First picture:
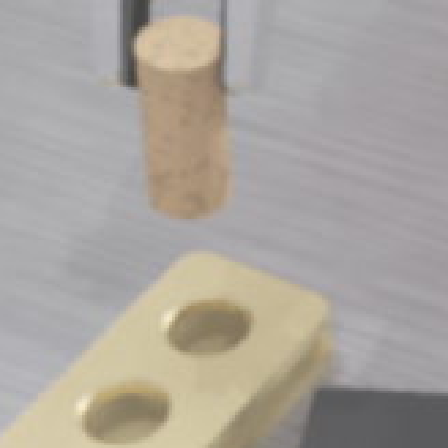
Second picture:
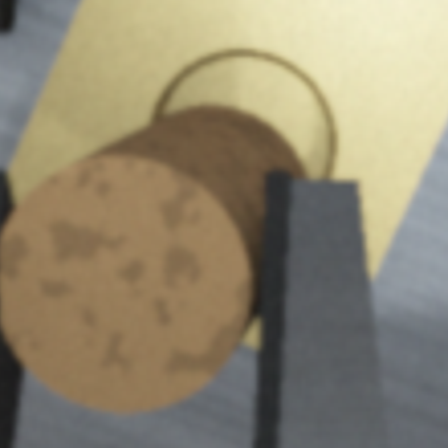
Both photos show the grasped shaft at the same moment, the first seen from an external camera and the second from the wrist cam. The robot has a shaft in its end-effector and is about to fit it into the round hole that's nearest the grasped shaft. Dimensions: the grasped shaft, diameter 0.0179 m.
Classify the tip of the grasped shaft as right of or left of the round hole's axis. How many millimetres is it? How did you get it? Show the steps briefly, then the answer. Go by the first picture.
Tip at [188, 192], round hole at [207, 324]
Gap along the axis ≈ 38.1 mm
Pushed straight in, it lands at [209, 321]
Its miss has a component of 2.1 px right
Scale that way ≈ 4.49 px/mm
Offset = 2.1 / 4.49 = 0.5 mm
=> 0.5 mm right
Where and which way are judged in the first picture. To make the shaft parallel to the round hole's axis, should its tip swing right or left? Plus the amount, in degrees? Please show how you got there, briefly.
Tip at [188, 192]
30 mm back along its center line: [181, 82]
If it were straight, that would be at [171, 81]
The difference has a component of 10.2 px right
At about 4.9 px/mm, that's 10.2 / 4.9 = 2.1 mm
Its tail end leans asin(2.1 / 30) = 4° that way, so its tip points left
=> 4 degrees right
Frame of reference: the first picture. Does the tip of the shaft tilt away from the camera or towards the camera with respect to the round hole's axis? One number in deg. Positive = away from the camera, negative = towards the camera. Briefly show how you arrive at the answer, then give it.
Tip at [188, 192]
30 mm back along its center line: [181, 82]
If it were straight, that would be at [171, 81]
The difference has a component of 2.5 px towards the camera
At about 2.89 px/mm, that's 2.5 / 2.89 = 0.9 mm
Its tail end leans asin(0.9 / 30) = 2° that way, so its tip points away from the camera
=> 2
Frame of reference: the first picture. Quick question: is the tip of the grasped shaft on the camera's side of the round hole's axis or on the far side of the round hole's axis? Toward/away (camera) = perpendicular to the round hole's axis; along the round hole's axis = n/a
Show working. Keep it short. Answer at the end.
Tip at [188, 192], round hole at [207, 324]
Gap along the axis ≈ 38.1 mm
Pushed straight in, it lands at [209, 321]
Its miss has a component of 2.7 px away from the camera
Scale that way ≈ 3.03 px/mm
Offset = 2.7 / 3.03 = 0.9 mm
=> Far side
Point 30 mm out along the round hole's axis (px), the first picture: [191, 224]
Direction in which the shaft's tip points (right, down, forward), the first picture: [-0.04, 0.78, 0.63]
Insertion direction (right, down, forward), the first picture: [0.03, 0.78, 0.62]
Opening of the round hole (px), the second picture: [242, 144]
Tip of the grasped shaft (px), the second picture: [212, 204]
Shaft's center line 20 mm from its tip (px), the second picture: [173, 239]
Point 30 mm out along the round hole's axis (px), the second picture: [221, 181]
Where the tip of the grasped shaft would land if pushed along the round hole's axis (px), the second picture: [241, 153]
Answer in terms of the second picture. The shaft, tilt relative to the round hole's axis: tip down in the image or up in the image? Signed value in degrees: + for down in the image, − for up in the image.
0
